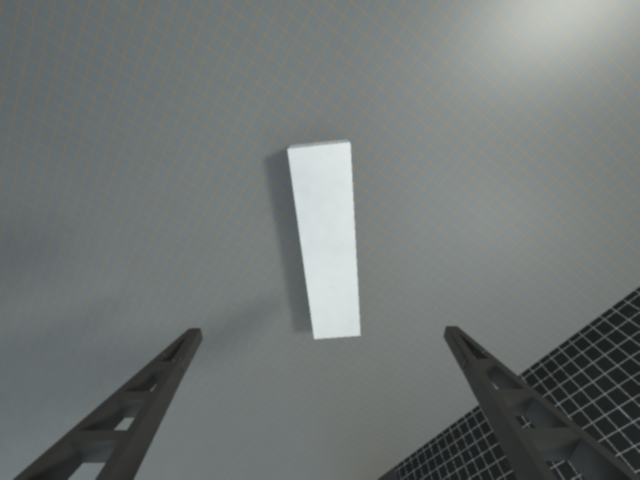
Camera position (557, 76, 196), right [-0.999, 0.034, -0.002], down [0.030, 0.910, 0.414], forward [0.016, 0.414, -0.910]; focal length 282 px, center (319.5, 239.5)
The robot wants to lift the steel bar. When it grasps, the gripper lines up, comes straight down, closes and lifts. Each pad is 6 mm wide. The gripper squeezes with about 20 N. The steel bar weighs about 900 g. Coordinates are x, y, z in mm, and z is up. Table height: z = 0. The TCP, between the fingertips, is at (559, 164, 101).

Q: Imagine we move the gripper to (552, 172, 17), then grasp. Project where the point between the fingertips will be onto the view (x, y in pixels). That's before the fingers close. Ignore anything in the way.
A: (332, 257)

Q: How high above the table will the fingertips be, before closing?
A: 17 mm

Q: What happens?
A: It's held firmly, and lifts cleanly.

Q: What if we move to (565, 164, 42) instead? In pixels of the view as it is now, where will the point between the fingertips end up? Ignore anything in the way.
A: (311, 266)

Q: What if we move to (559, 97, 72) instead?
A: (317, 164)
